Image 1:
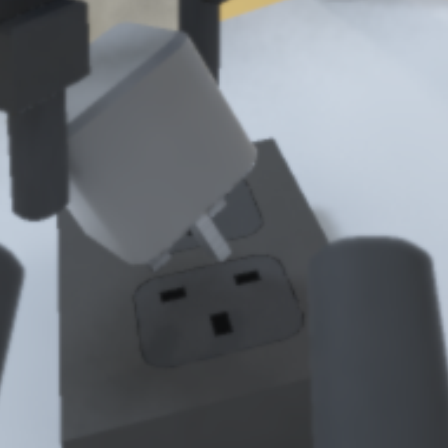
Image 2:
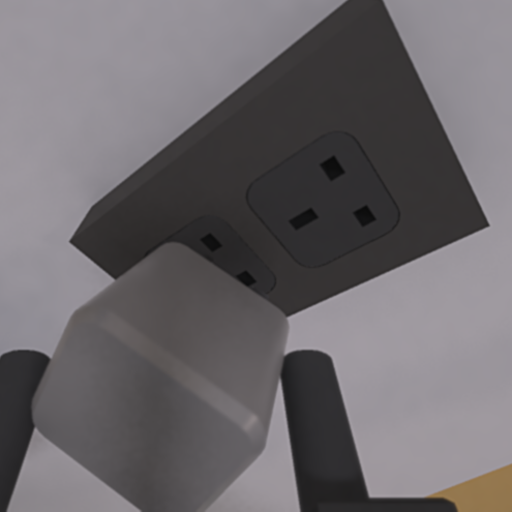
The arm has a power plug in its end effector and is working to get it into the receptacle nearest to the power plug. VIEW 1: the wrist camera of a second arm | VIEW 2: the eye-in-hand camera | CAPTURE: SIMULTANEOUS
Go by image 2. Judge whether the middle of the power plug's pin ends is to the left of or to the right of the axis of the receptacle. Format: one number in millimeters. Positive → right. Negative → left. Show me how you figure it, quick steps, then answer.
Tip at (217, 296), receptacle at (210, 272)
Gap along the axis ≈ 16.4 mm
Pushed straight in, it lands at (220, 265)
Its miss has a component of 9.6 px right
Scale that way ≈ 2.56 px/mm
Offset = 9.6 / 2.56 = 3.8 mm
So: +3.8
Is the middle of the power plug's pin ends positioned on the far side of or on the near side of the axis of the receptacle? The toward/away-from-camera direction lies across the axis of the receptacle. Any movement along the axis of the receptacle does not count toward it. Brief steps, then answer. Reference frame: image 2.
Image 2: tip at (217, 296), receptacle at (210, 272)
Image 1: tip at (205, 246), receptacle at (216, 306)
Let g be the gap along the axis, d the offset away from image 2's camera, and s the offset to the right in image 2
s ≈ 3.7 mm
In image 2 it looks 8.0 mm out along the axis: 0.66 g + 0.75 d - 0.01 s = 8.0
In image 1 it looks 16.2 mm out along the axis: 0.79 g - 0.38 d + 0.48 s = 16.2
Solving: g = 16.4 mm, d = -3.8 mm
So: Near side
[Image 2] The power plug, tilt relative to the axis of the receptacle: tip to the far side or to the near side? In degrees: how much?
17 degrees to the far side
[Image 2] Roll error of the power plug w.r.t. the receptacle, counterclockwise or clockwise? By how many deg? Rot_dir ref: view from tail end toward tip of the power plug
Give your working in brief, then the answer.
Across its tip, its midline runs from (184, 273) to (251, 319)
Matched to the receptacle, that would run from (195, 263) to (240, 328)
So it's rolled about 24° counterclockwise
So: 24 degrees counterclockwise
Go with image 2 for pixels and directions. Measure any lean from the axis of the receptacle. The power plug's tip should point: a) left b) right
a
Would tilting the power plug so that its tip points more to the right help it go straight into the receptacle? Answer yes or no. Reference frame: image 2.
no
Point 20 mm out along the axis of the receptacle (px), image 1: (208, 245)
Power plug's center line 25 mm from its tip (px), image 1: (162, 180)
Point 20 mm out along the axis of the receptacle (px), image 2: (205, 309)
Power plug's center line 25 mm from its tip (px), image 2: (193, 333)
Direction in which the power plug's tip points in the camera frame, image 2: [0.30, -0.30, 0.91]
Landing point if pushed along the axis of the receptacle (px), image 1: (212, 295)
